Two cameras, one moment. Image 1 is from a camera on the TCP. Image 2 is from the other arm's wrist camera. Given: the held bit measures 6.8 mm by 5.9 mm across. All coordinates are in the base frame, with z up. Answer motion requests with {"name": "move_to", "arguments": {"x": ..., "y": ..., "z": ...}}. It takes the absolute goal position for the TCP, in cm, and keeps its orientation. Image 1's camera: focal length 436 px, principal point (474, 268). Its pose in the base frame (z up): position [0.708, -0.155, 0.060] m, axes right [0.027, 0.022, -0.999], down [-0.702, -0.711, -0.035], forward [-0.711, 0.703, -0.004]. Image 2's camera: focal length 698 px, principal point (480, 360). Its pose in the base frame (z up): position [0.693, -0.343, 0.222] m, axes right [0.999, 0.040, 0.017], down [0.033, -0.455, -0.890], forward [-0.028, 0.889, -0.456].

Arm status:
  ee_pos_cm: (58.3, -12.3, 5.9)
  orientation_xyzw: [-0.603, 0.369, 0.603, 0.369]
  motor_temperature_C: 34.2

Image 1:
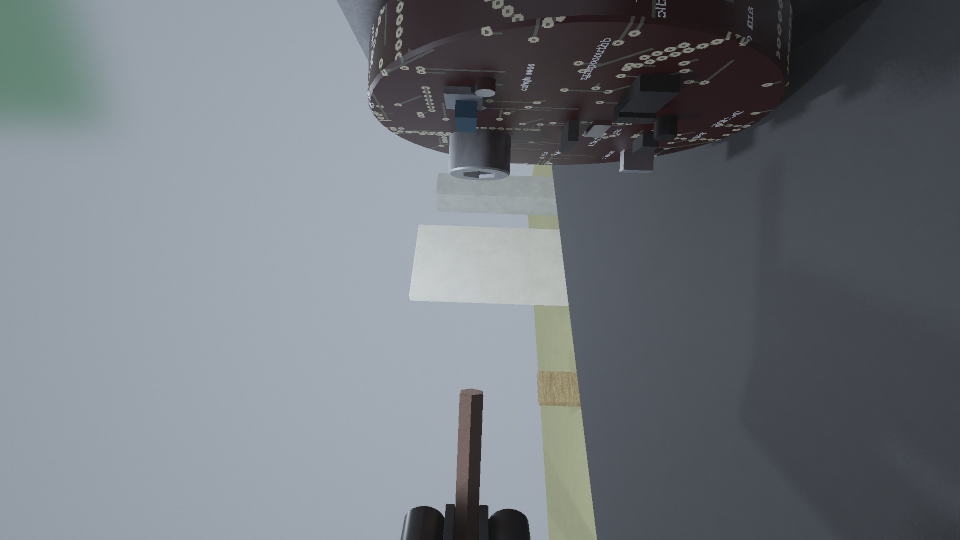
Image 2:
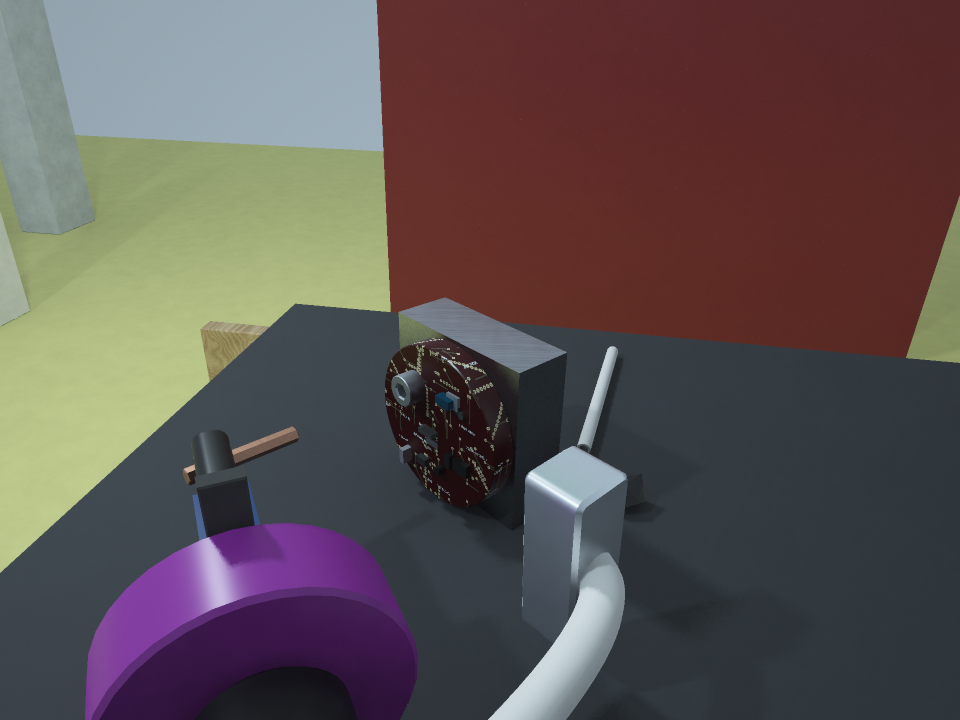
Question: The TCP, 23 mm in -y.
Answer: {"name": "move_to", "arguments": {"x": 58.3, "y": -14.6, "z": 5.9}}

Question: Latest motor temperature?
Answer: 34.2 C

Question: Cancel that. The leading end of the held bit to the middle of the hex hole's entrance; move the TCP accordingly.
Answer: {"name": "move_to", "arguments": {"x": 62.2, "y": -8.5, "z": 5.9}}
